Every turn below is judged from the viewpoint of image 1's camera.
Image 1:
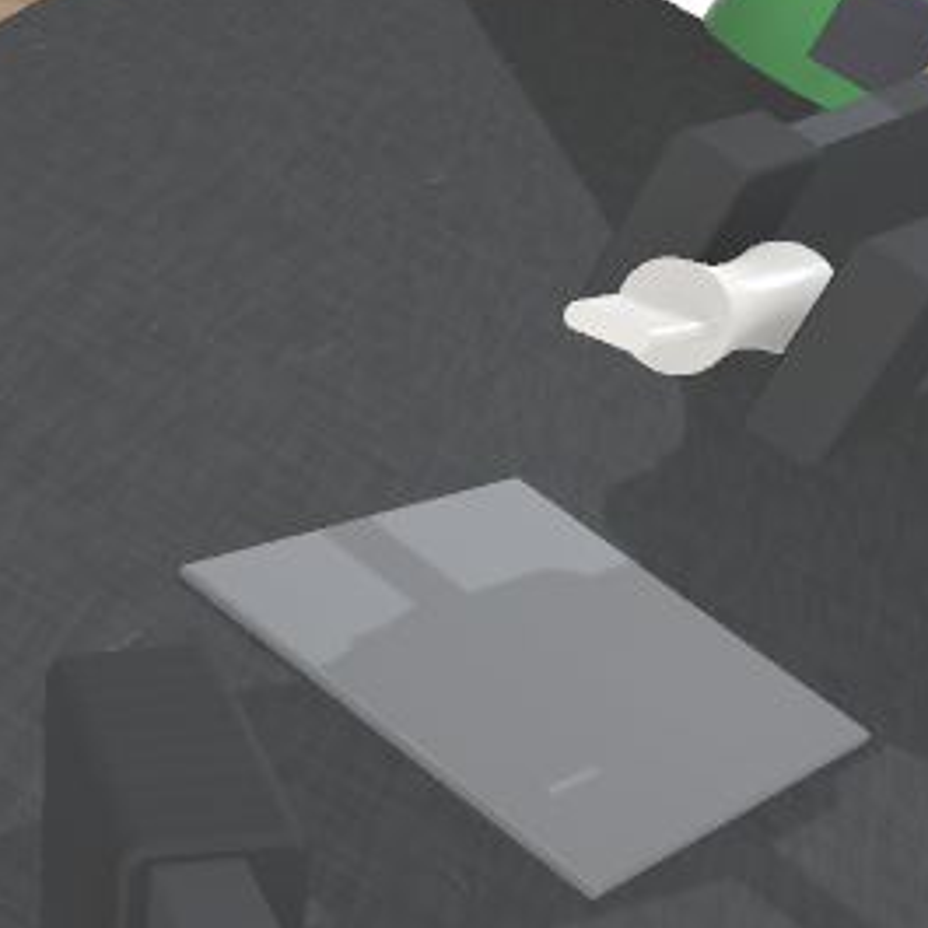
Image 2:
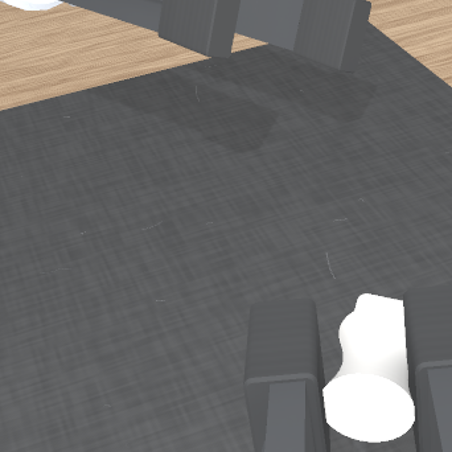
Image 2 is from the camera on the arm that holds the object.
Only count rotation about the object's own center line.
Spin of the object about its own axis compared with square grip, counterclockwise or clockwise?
counterclockwise
